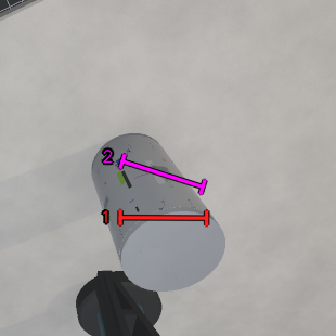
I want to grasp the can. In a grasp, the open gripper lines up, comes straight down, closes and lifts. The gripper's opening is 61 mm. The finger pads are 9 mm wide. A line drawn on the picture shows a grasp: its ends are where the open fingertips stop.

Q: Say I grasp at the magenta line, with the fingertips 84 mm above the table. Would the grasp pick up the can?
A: No
